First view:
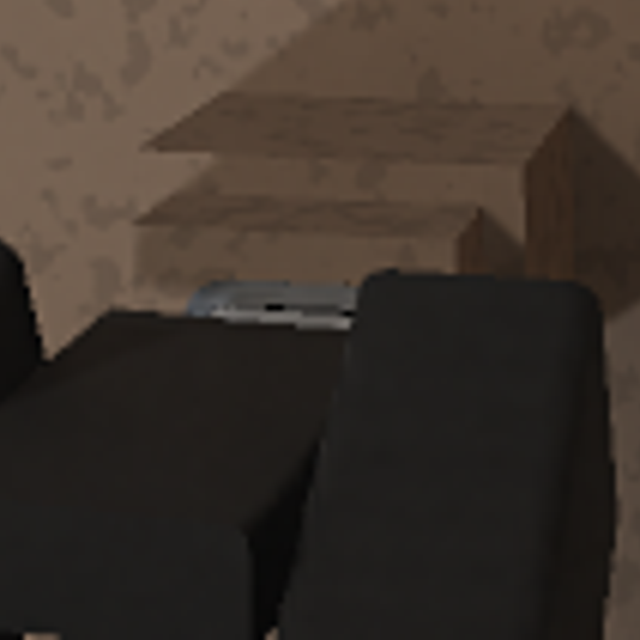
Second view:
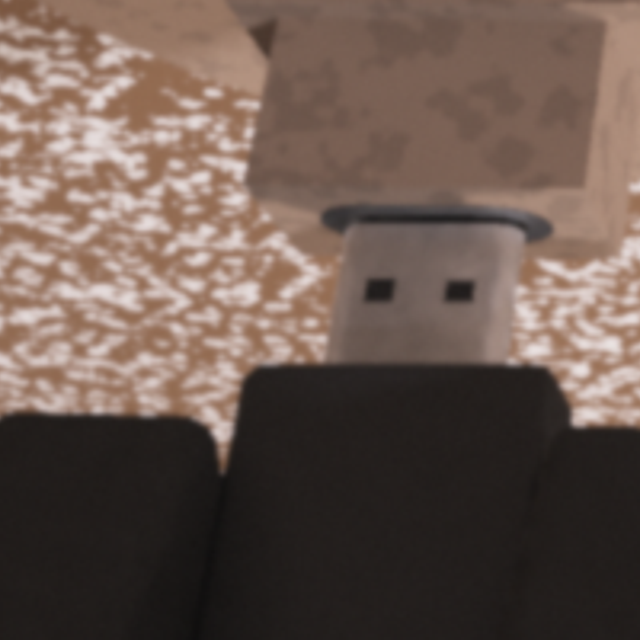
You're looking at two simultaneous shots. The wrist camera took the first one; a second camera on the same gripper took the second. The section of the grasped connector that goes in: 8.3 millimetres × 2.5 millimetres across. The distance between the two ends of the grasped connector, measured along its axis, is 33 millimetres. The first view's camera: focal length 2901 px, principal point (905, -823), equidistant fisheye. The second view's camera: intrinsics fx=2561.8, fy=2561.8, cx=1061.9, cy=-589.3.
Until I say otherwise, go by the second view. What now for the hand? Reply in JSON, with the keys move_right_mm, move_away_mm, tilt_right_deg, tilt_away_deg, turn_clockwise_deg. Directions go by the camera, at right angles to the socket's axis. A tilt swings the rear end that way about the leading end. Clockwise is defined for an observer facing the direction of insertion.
{"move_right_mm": 0.0, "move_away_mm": 0.0, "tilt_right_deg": -1, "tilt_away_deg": 2, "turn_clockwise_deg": -1}
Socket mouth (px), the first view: (294, 334)
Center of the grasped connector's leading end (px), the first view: (293, 335)
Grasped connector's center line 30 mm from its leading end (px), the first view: (100, 548)
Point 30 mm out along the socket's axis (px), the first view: (116, 528)
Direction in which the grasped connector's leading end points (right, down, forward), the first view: [0.04, 0.11, 0.99]
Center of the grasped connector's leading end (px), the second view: (436, 228)
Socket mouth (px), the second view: (437, 223)
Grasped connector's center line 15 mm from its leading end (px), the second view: (382, 571)
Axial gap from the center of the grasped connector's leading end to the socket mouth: 0.2 mm
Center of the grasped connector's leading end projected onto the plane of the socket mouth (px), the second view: (437, 223)
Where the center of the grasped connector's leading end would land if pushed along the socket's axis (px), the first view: (294, 334)
